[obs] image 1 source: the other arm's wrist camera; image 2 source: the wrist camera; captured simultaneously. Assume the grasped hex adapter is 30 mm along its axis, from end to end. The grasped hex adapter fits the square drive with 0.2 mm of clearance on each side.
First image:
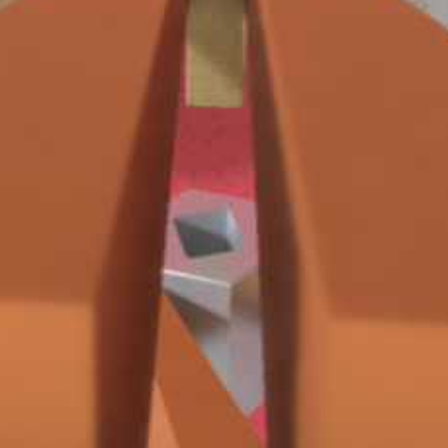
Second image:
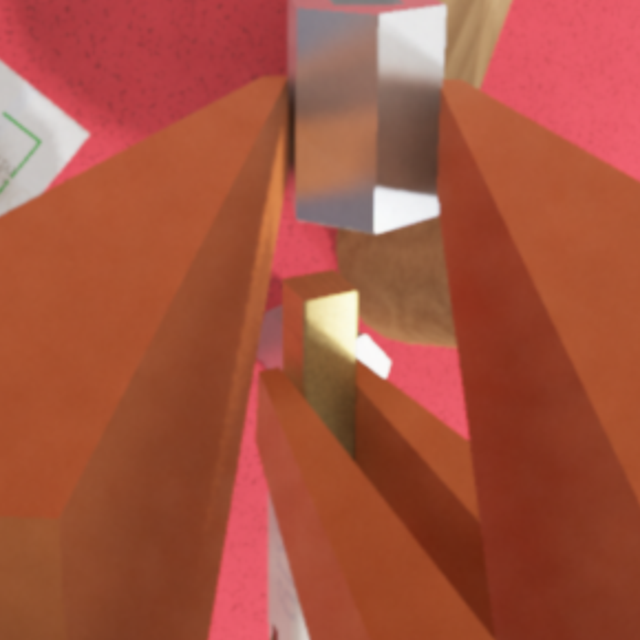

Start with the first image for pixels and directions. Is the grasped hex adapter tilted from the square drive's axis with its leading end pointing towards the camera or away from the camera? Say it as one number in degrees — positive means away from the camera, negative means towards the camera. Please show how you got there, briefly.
Leading end at (208, 232)
20 mm back along its center line: (206, 329)
If it were straight, that would be at (206, 328)
The difference has a component of 0.9 px towards the camera
At about 4.71 px/mm, that's 0.9 / 4.71 = 0.2 mm
Its rear end leans asin(0.2 / 20) = 1° that way, so its leading end points away from the camera
Final answer: 1
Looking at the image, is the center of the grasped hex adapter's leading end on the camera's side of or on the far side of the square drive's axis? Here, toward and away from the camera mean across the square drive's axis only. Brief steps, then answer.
The first image: leading end at (208, 232), square drive at (214, 90)
The second image: leading end at (360, 204), square drive at (319, 285)
Let g be the gap along the axis, d the offset away from the first image's camera, and s the offset to the right in the first image
s ≈ -0.6 mm
In the first image it looks 22.4 mm out along the axis: 0.84 g - 0.54 d = 22.4
In the second image it looks 11.6 mm out along the axis: 0.91 g + 0.38 d - 0.17 s = 11.6
Solving: g = 18.2 mm, d = -13.2 mm
Final answer: camera's side
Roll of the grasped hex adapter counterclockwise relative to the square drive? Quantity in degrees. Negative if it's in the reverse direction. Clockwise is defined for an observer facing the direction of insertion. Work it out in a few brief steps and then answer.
Across its leading end, its midline runs from (147, 242) to (267, 222)
Matched to the square drive, that would run from (146, 229) to (271, 235)
So it's rolled about 17° clockwise
Final answer: -17
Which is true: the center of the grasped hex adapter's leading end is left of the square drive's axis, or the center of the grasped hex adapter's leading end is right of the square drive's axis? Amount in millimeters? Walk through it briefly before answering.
Leading end at (208, 232), square drive at (214, 90)
Gap along the axis ≈ 18.2 mm
Pushed straight on, it lands at (210, 137)
Its miss has a component of 3.5 px left
Scale that way ≈ 6.22 px/mm
Offset = 3.5 / 6.22 = 0.6 mm
Final answer: 0.6 mm left
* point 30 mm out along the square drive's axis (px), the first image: (211, 234)
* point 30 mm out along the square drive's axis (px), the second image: (320, 104)
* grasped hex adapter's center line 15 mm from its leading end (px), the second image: (362, 104)
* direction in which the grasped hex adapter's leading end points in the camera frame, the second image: [-0.01, 0.97, 0.23]
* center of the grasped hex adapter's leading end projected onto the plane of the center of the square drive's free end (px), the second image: (359, 318)
